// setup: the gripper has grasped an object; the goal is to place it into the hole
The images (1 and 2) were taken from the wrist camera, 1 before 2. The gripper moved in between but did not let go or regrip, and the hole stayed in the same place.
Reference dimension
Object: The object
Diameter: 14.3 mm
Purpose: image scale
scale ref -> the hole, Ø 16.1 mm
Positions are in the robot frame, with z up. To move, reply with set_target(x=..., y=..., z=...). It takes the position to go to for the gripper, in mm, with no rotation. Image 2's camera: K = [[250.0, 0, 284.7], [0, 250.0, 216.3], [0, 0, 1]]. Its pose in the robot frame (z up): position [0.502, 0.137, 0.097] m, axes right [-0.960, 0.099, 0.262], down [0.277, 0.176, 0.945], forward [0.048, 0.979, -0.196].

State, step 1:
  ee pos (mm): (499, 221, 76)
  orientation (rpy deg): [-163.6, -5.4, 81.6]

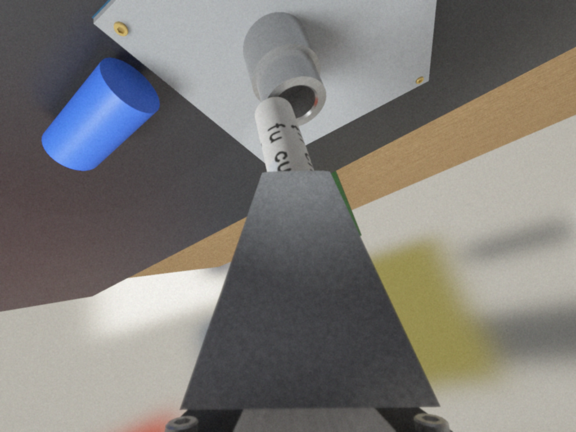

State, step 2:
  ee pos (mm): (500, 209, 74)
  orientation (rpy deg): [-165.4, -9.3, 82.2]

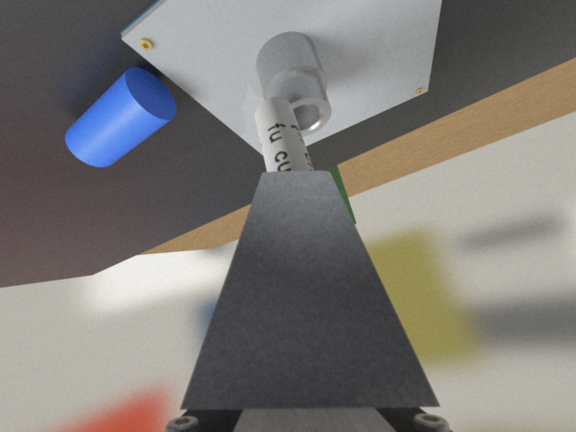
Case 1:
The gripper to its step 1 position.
set_target(x=499, y=221, z=76)
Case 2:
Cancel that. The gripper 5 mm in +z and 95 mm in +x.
set_target(x=595, y=209, z=79)
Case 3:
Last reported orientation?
[-165.4, -9.3, 82.2]
